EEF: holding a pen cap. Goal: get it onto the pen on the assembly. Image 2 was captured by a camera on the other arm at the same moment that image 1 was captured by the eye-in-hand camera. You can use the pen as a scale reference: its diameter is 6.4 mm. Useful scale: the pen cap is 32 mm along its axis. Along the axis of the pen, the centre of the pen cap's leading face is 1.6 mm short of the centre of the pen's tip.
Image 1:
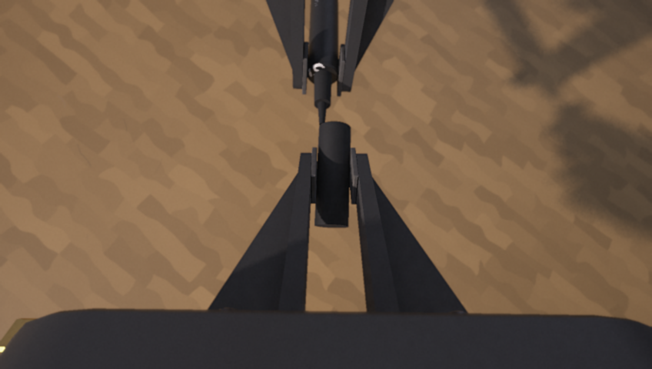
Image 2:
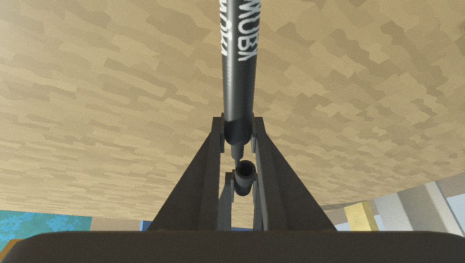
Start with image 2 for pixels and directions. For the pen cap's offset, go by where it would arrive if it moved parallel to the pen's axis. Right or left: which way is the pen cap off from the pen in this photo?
It's off to the right.

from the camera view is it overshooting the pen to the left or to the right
to the right

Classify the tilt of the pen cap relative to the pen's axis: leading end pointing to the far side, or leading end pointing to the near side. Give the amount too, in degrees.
14° to the near side

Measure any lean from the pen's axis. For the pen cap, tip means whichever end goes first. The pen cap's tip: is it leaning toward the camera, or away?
toward

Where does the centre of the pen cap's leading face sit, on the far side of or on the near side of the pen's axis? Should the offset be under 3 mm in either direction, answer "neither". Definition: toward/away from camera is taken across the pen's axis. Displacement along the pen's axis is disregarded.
neither

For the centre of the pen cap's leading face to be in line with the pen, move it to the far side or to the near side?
Far side

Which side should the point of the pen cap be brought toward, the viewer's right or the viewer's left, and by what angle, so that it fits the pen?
The viewer's left, 2°

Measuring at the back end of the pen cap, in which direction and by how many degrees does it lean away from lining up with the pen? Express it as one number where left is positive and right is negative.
+2°
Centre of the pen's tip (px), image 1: [321, 124]
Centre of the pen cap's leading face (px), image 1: [335, 127]
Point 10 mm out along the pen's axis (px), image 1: [321, 150]
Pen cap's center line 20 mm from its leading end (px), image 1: [332, 187]
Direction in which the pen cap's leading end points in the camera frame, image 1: [0.04, -0.97, 0.22]
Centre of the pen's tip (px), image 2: [237, 165]
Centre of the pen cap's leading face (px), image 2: [245, 169]
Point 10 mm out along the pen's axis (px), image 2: [236, 176]
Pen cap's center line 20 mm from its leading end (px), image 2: [243, 181]
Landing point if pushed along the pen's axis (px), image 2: [245, 167]
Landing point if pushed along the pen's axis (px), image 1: [335, 123]
